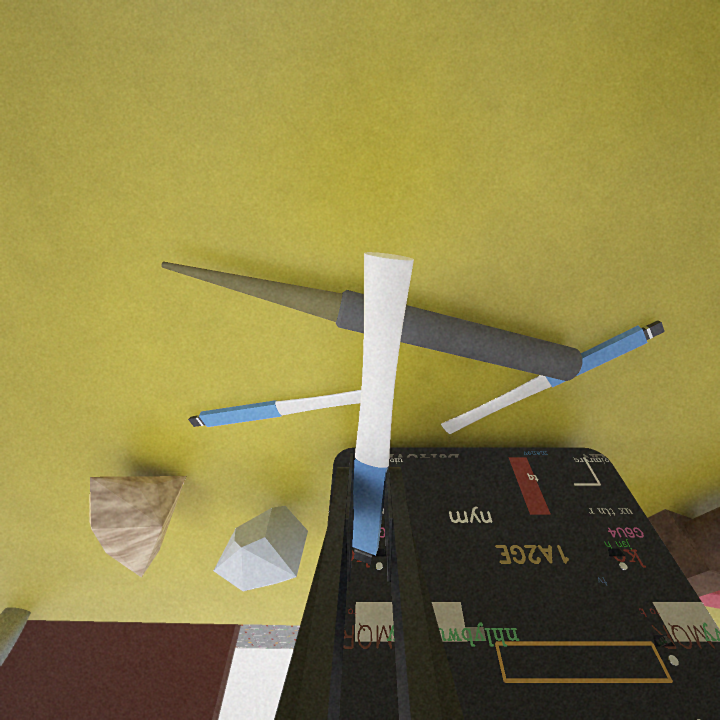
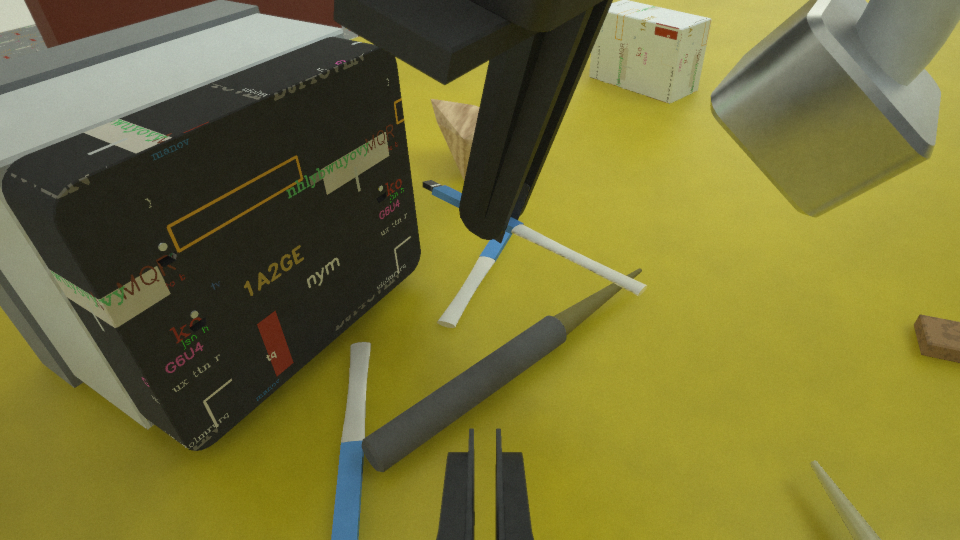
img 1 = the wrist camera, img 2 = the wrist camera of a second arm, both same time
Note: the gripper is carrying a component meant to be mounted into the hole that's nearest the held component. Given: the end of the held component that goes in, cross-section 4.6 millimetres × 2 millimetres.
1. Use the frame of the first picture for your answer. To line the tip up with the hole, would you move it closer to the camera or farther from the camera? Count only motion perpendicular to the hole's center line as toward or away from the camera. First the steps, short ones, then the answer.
The first picture: tip at (363, 558), hole at (378, 552)
The second picture: tip at (426, 183), hole at (381, 198)
Let g be the gap along the axis, d the offset away from the first picture's camera, and s the offset to the right in the first picture
s ≈ -4.3 mm
In the first picture it looks -1.5 mm out along the axis: 0.38 g + 0.92 d + 0.04 s = -1.5
In the second picture it looks 12.0 mm out along the axis: 0.79 g + 0.39 d - 0.48 s = 12.0
Solving: g = 16.7 mm, d = -8.3 mm
Final answer: Farther
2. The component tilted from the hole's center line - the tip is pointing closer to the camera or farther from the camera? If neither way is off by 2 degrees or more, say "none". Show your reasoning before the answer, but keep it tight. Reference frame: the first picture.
Tip at (363, 558)
50 mm back along its center line: (376, 407)
If it were straight, that would be at (360, 431)
The difference has a component of 26.8 px farther from the camera
At about 4.29 px/mm, that's 26.8 / 4.29 = 6.2 mm
Its tail end leans asin(6.2 / 50) = 7° that way, so its tip points closer to the camera
Final answer: Closer
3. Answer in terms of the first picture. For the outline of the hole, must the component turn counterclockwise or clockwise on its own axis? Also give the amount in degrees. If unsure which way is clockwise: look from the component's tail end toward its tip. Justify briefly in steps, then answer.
Across its tip, its midline runs from (355, 555) to (371, 561)
Matched to the hole, that would run from (355, 557) to (372, 558)
So it's rolled about 19° clockwise
Final answer: 19 degrees counterclockwise
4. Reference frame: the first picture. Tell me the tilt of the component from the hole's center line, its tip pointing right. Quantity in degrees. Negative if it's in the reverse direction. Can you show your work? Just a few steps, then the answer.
Tip at (363, 558)
50 mm back along its center line: (376, 407)
If it were straight, that would be at (360, 431)
The difference has a component of 14.6 px right
At about 5.68 px/mm, that's 14.6 / 5.68 = 2.6 mm
Its tail end leans asin(2.6 / 50) = 3° that way, so its tip points left
Final answer: -3
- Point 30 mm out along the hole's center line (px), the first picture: (381, 500)
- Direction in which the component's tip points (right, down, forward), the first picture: [-0.05, 0.85, 0.52]
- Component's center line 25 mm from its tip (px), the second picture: (488, 214)
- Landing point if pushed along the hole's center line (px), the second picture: (386, 171)
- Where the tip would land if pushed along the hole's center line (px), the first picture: (364, 582)
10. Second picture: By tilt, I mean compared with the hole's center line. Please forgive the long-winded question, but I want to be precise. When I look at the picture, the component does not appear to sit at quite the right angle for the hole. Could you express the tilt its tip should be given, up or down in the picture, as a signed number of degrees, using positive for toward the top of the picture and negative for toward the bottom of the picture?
-7°
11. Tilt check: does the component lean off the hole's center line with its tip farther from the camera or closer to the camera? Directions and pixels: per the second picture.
Closer
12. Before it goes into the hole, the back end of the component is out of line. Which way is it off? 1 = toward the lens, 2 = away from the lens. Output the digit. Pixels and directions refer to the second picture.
2
